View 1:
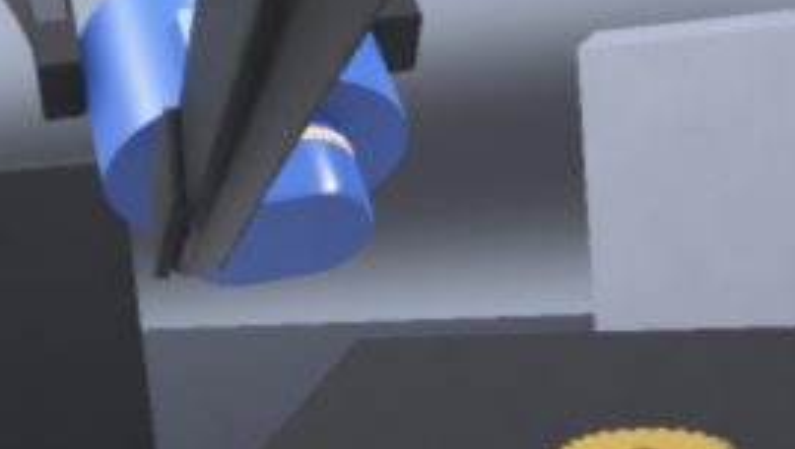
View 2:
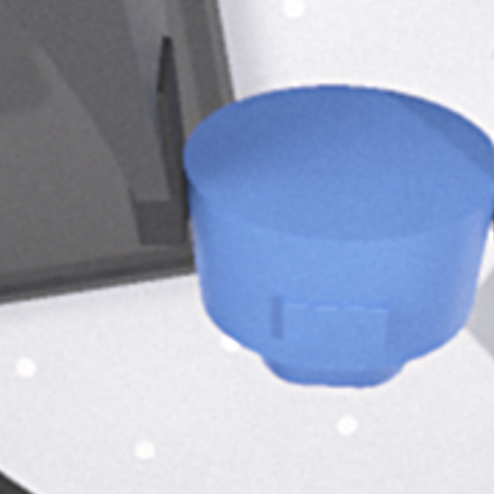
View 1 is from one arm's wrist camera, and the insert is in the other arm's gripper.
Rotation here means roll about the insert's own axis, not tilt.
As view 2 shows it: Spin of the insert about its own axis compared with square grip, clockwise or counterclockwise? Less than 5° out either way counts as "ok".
ok
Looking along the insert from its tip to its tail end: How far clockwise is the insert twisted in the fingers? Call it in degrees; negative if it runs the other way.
-4
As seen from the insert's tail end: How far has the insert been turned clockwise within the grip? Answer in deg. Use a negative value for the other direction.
4
